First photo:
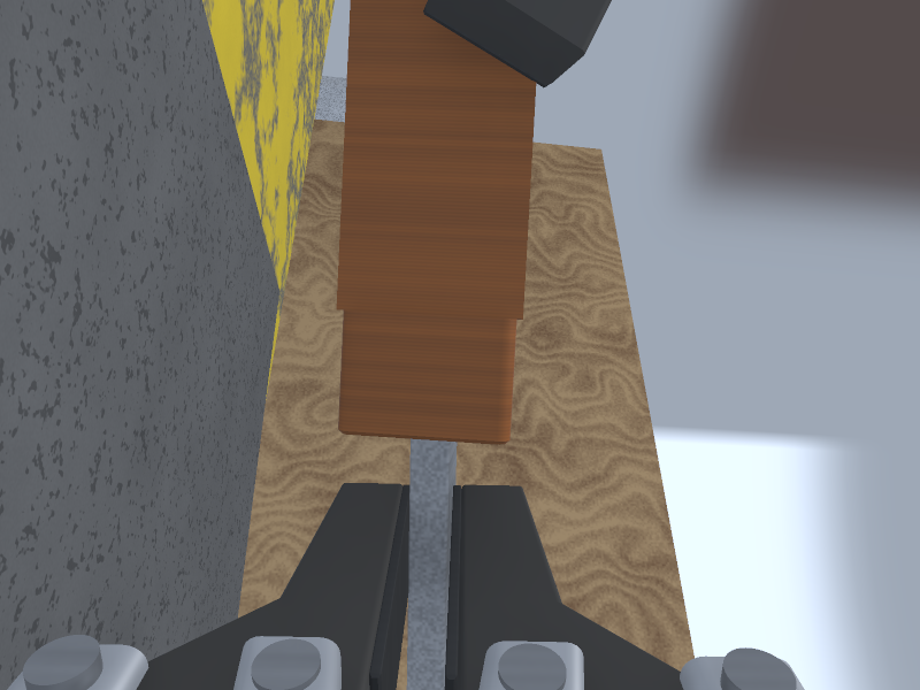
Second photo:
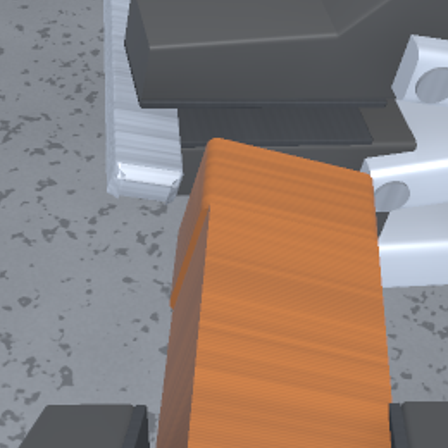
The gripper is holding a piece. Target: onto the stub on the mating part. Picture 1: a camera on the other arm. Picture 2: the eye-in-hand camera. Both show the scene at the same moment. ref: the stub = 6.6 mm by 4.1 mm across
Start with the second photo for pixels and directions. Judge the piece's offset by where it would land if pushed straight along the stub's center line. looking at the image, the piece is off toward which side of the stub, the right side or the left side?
the right side
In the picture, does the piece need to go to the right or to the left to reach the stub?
It needs to go to the left.
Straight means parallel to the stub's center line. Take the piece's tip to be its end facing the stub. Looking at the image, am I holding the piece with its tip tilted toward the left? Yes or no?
No
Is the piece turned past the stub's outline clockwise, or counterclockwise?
counterclockwise
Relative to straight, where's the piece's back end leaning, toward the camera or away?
It's leaning toward the camera.
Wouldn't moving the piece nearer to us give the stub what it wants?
Yes
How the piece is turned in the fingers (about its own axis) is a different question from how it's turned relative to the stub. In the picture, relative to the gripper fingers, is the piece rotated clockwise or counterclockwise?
It's rotated clockwise.
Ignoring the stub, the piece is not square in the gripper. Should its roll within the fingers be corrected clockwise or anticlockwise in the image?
Anticlockwise
